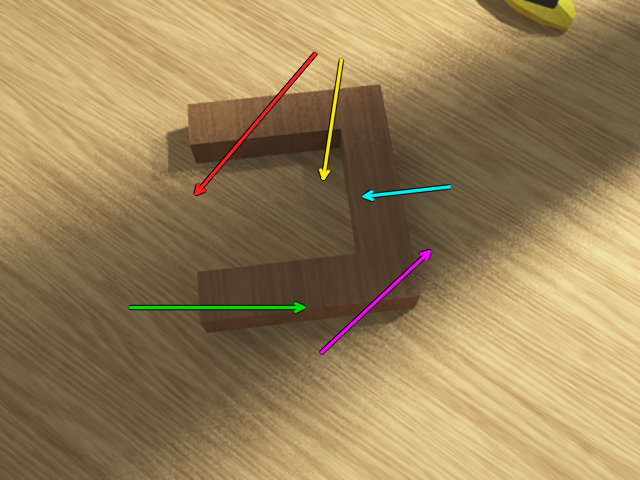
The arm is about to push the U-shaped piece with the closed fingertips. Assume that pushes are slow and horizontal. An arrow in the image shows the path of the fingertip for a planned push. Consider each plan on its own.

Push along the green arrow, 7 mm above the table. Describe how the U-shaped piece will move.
It slides, and turns counterclockwise by about 30° (seen from above).

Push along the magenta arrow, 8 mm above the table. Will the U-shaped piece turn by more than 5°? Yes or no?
Yes

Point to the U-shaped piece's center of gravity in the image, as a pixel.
(316, 200)

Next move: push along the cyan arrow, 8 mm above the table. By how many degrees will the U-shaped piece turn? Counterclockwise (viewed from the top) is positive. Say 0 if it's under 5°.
0
